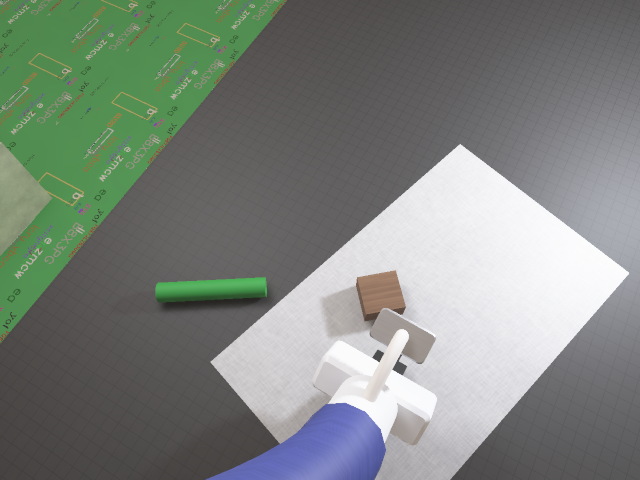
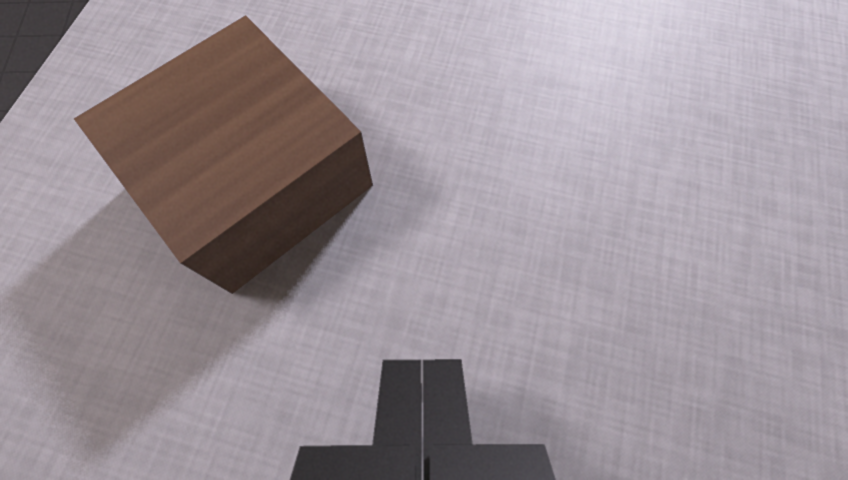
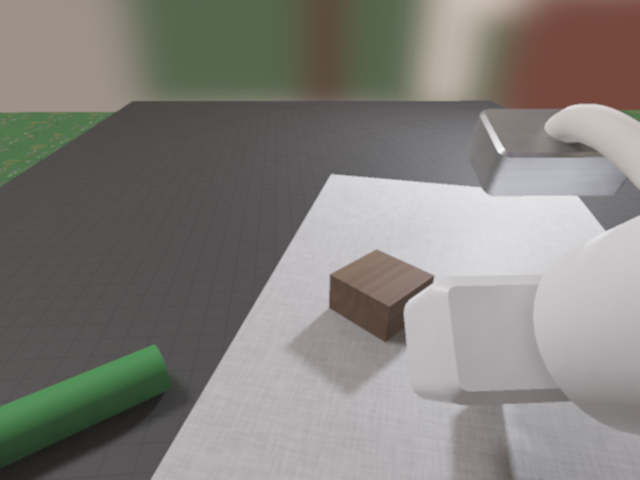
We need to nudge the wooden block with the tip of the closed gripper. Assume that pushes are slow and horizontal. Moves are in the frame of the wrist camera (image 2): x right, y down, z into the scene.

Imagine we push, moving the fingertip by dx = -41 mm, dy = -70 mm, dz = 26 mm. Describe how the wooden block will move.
It slides, and turns counterclockwise by about 30° (seen from above).

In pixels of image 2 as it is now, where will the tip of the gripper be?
[276, 117]

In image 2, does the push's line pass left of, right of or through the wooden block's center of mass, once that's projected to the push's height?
Right of it
